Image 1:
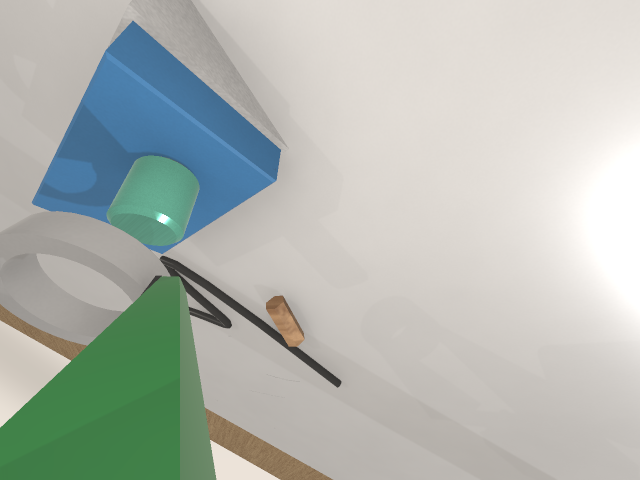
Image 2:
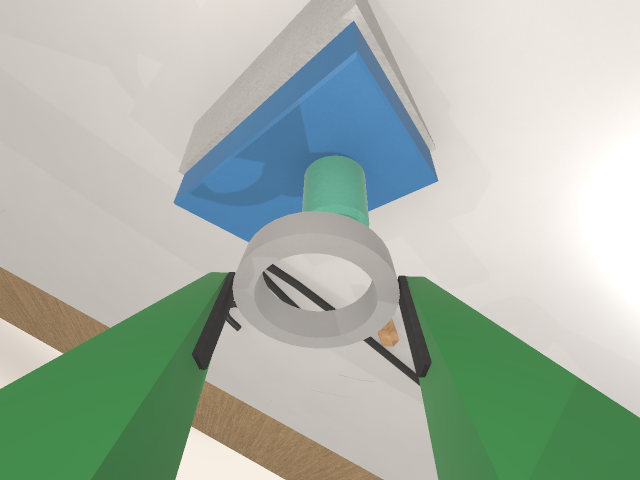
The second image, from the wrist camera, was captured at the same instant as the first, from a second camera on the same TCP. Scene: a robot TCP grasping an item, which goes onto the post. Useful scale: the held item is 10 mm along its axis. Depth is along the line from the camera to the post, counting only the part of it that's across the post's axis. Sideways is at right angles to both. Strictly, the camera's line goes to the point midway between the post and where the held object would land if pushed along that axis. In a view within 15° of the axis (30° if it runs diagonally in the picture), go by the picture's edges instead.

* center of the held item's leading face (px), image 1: [99, 275]
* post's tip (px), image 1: [145, 231]
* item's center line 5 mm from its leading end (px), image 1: [86, 287]
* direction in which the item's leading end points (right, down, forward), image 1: [0.04, -0.59, 0.81]
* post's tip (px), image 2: [334, 231]
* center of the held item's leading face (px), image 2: [317, 275]
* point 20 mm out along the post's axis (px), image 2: [335, 288]
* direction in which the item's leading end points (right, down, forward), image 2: [0.04, -0.59, 0.81]
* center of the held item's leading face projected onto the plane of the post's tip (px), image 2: [318, 225]
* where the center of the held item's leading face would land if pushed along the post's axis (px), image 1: [123, 225]

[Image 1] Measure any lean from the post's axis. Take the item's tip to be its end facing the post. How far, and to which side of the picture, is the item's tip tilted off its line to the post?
14.8° to the right

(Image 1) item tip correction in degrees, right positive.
-14.8

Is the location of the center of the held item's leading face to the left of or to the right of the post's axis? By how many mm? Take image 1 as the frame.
5.9 mm left

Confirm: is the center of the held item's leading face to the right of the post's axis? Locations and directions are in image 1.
no

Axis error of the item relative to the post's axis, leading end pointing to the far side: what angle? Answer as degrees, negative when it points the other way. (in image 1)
16.5

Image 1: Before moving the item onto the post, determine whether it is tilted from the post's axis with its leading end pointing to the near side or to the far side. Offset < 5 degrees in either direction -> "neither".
far side

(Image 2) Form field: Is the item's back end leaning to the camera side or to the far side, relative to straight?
The back end leans 22.0° to the camera side.
